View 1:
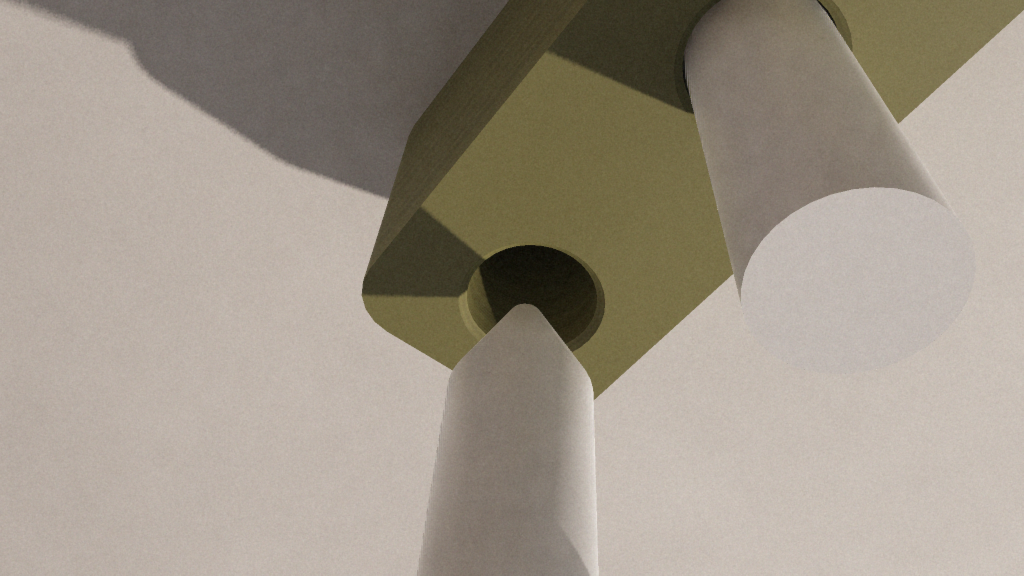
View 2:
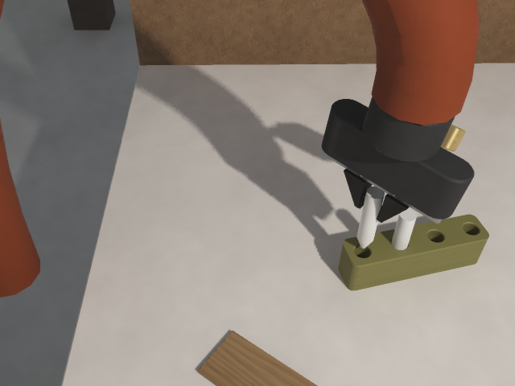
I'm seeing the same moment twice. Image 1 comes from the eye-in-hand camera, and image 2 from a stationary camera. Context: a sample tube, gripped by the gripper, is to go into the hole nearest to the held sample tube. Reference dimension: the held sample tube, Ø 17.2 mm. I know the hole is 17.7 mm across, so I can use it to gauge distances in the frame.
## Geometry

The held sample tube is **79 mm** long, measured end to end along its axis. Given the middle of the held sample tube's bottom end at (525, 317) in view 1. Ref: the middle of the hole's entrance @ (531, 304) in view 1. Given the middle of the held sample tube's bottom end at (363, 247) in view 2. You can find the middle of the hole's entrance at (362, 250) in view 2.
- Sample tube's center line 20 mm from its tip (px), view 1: (518, 422)
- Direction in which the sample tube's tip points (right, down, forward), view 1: [0.05, -0.58, 0.82]
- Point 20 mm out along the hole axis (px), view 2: (365, 238)
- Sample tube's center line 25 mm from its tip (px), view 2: (366, 231)
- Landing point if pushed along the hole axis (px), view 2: (362, 249)
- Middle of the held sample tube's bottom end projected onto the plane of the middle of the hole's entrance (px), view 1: (526, 296)
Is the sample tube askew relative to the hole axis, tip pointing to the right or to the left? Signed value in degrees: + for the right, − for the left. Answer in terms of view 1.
0
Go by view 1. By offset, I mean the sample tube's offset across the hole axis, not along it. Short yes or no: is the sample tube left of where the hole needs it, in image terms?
Yes
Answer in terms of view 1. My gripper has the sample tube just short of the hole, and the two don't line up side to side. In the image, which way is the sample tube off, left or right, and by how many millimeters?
Left, 0.7 mm
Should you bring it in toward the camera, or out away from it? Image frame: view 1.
Out away from it
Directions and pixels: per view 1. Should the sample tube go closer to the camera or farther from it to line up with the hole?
Farther
